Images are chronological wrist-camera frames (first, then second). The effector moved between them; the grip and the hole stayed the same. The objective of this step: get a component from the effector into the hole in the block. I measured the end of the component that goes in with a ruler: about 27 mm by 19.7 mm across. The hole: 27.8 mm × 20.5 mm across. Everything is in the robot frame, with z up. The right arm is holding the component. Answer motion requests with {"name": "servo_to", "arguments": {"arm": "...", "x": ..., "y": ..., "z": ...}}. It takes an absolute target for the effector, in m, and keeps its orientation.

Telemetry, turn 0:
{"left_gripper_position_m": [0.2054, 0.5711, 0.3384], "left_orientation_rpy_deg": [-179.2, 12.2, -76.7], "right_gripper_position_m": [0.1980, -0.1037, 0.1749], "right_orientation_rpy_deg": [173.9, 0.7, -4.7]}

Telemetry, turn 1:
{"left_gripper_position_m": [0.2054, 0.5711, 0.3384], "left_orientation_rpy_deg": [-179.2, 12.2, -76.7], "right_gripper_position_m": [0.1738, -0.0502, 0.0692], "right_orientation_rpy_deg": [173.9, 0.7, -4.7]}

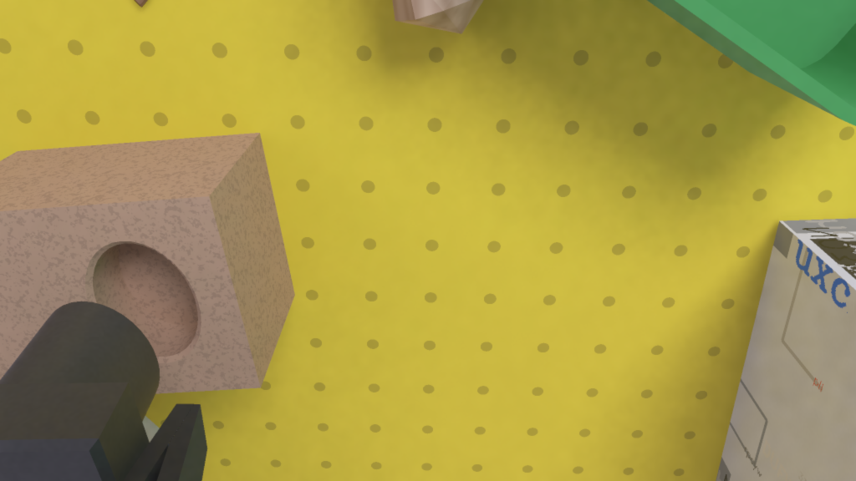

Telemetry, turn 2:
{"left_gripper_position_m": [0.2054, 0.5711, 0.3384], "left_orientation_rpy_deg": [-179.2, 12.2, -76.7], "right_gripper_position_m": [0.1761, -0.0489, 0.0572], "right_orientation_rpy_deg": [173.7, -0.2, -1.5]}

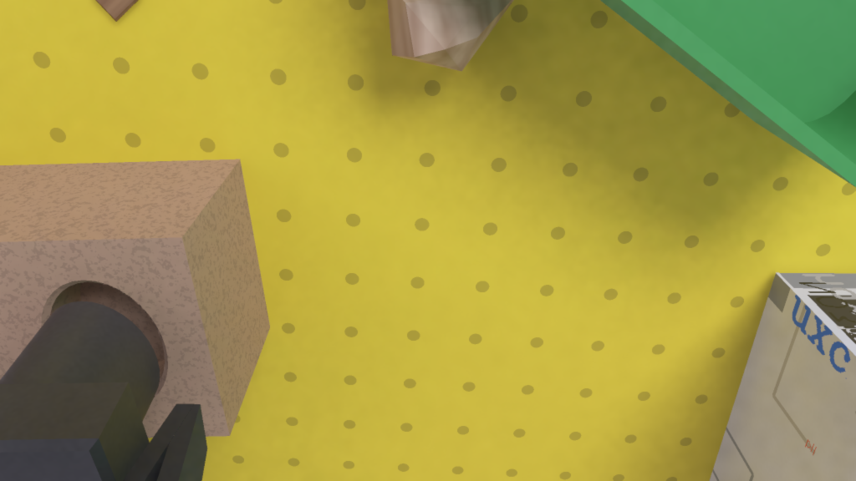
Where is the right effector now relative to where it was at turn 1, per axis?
[0.0023, 0.0013, -0.0120]
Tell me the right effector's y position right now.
-0.0489 m
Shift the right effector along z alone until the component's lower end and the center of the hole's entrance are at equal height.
{"name": "servo_to", "arguments": {"arm": "right", "x": 0.1761, "y": -0.0489, "z": 0.0537}}
